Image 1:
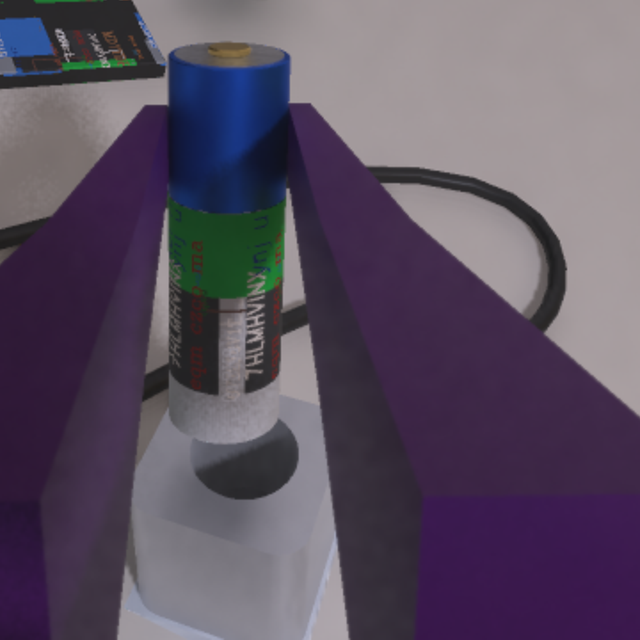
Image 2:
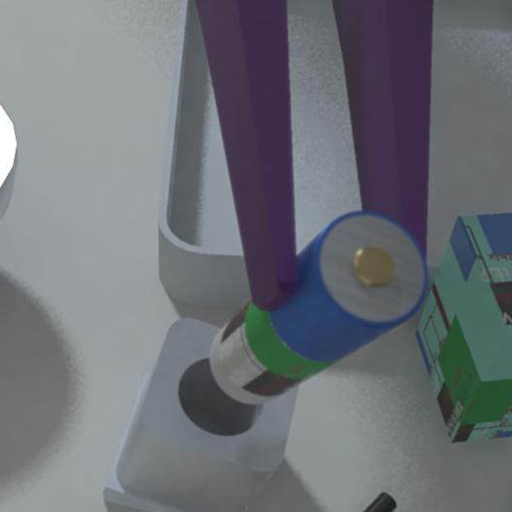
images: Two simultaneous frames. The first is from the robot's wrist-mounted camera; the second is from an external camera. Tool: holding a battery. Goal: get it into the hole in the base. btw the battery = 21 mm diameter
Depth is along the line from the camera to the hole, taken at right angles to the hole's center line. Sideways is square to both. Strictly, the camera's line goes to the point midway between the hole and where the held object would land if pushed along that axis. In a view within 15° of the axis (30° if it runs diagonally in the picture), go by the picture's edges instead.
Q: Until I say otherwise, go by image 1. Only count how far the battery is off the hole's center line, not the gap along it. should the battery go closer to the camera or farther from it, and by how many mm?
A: farther from the camera, 2.0 mm

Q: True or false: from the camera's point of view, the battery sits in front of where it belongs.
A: True
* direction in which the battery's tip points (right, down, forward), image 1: [-0.02, 0.96, 0.27]

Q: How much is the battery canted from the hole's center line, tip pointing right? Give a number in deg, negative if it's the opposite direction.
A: -1
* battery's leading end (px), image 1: (223, 412)
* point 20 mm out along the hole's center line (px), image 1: (244, 383)
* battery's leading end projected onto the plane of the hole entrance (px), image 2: (235, 389)
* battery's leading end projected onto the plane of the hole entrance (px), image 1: (224, 460)
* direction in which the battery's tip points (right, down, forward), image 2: [-0.26, 0.32, 0.91]

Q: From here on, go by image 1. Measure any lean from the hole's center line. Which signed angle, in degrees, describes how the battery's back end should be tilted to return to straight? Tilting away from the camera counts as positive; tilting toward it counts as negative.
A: -17°

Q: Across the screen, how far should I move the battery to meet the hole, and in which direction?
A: 4.0 mm to the right

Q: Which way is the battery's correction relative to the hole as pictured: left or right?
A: Right
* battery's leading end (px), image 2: (251, 360)
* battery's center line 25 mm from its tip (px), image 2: (286, 334)
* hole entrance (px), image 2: (221, 395)
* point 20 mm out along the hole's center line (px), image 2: (244, 354)
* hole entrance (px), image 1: (244, 451)
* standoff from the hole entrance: 14.2 mm
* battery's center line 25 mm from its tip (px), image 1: (225, 293)
